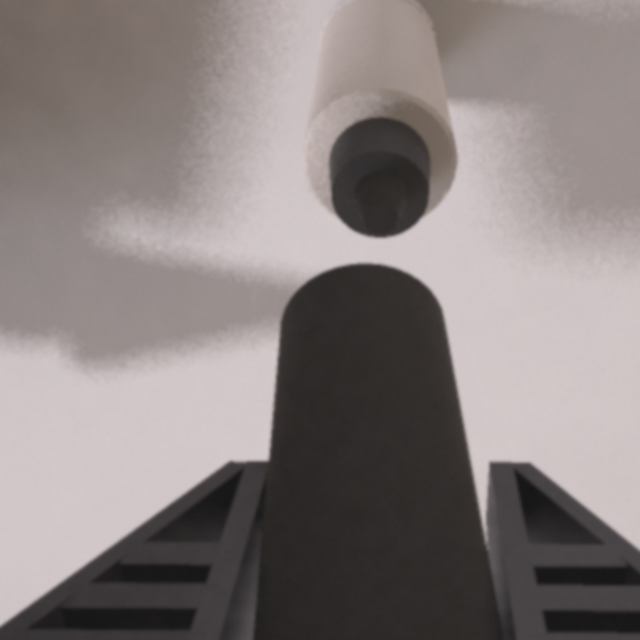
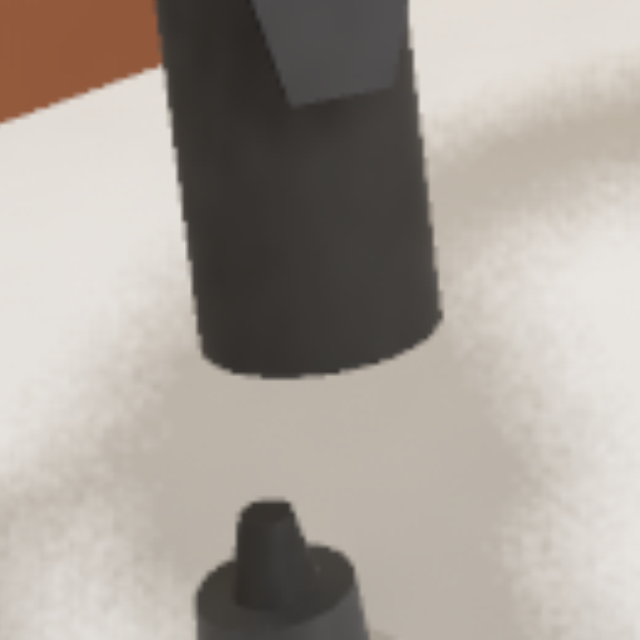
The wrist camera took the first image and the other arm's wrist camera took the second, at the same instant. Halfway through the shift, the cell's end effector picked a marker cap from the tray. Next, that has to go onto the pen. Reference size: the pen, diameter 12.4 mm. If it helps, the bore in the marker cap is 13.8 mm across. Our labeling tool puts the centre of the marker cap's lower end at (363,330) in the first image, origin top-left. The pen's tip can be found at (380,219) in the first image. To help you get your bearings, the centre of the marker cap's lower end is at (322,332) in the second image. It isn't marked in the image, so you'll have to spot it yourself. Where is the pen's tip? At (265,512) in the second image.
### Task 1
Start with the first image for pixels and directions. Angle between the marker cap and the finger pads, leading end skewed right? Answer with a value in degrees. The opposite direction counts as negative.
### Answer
-4.5

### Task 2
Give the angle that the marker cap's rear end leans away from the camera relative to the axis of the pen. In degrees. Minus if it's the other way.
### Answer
0.6

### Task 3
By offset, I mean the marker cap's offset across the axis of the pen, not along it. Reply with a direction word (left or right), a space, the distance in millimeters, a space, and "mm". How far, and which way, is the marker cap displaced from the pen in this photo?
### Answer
left 1.8 mm

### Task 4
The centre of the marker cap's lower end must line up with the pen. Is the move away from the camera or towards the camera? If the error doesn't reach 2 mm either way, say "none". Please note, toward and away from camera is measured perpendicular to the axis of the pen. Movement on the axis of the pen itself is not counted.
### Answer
towards

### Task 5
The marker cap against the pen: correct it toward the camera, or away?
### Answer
toward the camera

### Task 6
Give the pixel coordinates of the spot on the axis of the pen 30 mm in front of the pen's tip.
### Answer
(383,408)

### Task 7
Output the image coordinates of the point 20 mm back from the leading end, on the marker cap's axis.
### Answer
(370,485)

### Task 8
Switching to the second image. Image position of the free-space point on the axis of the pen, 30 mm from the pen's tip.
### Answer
(206,88)

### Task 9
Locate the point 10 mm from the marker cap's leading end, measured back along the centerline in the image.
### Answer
(304,187)

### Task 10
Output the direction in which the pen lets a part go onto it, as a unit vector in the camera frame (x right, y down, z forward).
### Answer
[0.11, 0.98, 0.16]

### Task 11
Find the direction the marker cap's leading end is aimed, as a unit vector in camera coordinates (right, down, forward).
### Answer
[0.11, 0.99, 0.12]

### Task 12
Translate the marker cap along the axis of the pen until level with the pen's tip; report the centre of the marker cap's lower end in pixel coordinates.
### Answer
(345,509)

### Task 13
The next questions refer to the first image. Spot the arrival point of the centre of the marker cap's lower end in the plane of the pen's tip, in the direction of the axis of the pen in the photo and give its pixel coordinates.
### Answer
(364,261)
